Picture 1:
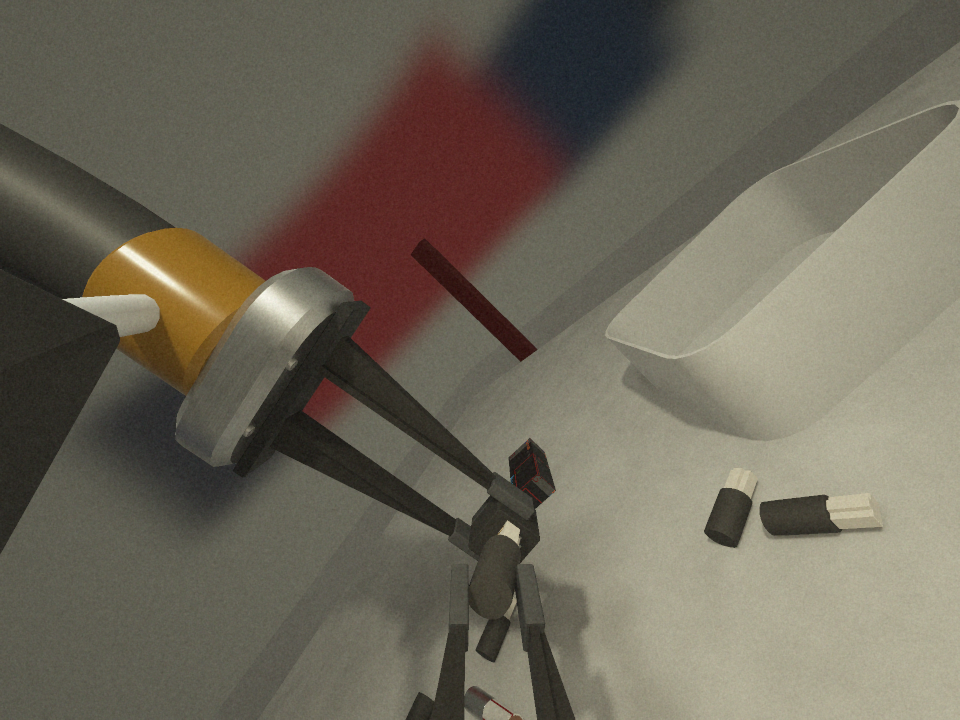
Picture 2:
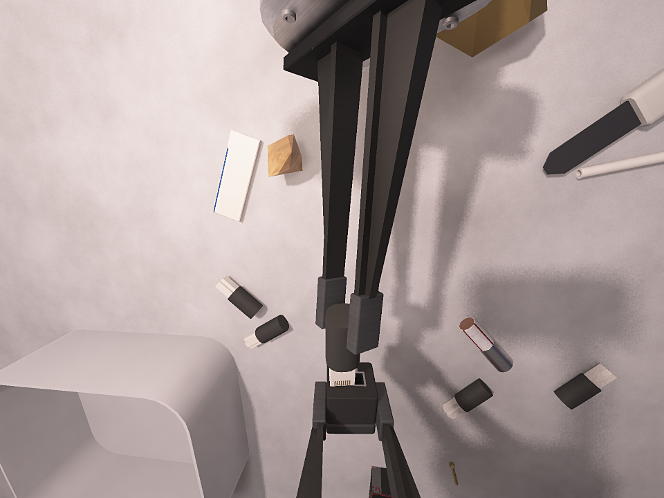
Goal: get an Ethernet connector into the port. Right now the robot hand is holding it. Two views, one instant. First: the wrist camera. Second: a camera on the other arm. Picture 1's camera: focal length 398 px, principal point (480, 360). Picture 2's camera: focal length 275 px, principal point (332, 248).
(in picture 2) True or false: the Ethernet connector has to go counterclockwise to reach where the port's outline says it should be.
False.
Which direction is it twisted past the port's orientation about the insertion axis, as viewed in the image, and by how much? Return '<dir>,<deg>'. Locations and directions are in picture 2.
counterclockwise,4
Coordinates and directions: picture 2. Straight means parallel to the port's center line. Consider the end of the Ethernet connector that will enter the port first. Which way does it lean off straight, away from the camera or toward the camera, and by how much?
Away from the camera, 11°
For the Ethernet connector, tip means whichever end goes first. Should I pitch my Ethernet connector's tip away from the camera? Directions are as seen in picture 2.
No.
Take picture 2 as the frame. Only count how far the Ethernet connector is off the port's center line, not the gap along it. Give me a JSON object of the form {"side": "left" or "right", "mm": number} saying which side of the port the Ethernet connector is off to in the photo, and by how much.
{"side": "left", "mm": 5}
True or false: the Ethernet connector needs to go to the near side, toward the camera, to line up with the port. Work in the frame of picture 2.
False
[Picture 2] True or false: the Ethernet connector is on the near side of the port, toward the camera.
True
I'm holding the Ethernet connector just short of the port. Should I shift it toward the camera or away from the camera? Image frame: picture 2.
I should shift it away from the camera.
